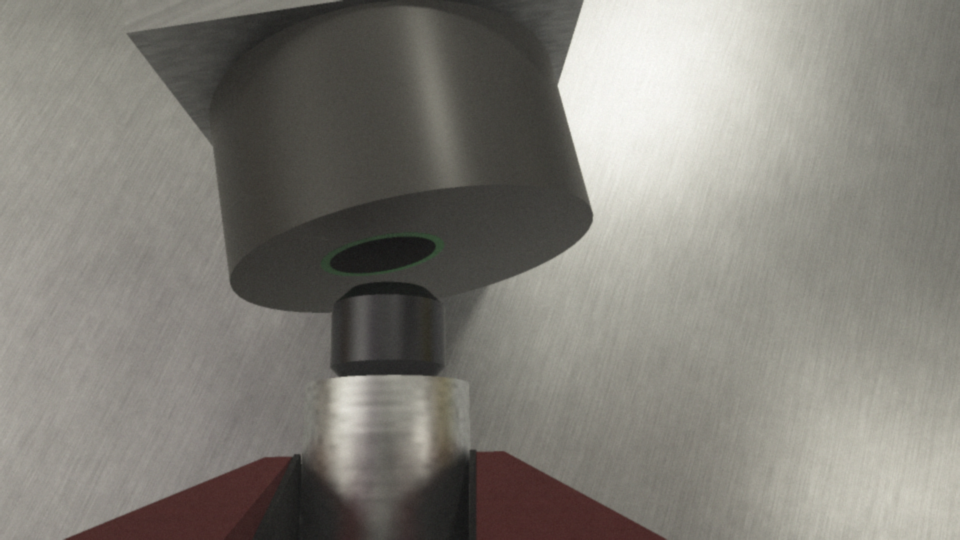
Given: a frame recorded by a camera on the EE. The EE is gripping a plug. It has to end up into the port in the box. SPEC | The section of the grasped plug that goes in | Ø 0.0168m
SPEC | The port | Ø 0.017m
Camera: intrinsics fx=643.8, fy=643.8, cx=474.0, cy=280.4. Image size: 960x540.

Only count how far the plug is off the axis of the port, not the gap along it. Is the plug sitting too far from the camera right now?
No
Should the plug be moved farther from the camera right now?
Yes
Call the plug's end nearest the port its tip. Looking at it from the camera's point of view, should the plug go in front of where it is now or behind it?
behind
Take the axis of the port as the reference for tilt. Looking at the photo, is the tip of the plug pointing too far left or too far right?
It's pointing too far right.
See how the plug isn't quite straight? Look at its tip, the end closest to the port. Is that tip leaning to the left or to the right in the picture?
Right
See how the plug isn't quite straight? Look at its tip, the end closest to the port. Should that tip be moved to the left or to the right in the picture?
Left
